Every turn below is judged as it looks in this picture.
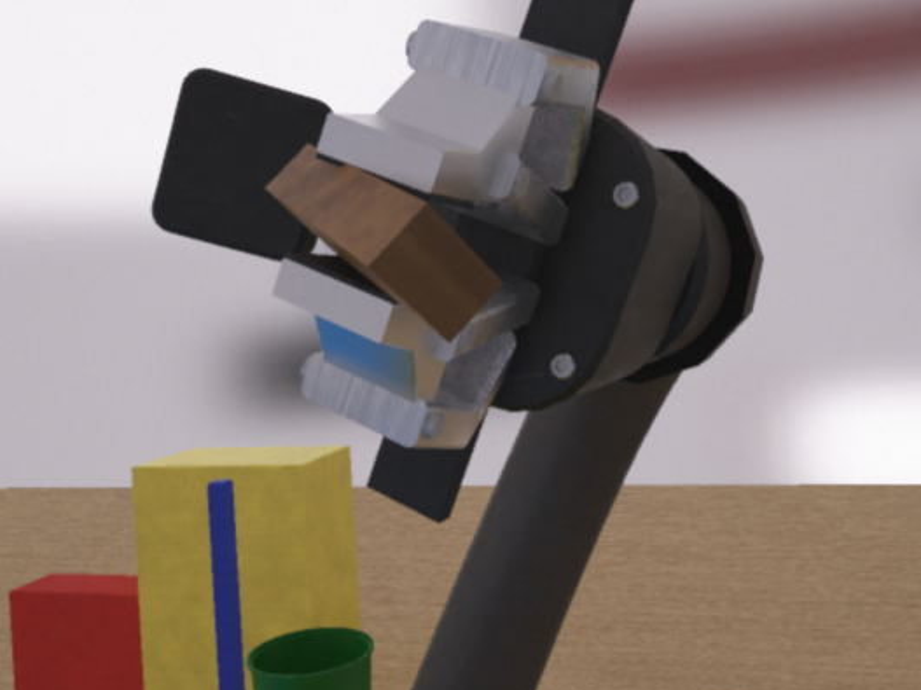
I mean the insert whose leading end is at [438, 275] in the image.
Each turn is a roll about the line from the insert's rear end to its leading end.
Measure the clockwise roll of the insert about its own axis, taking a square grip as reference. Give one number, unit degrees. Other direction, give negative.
27
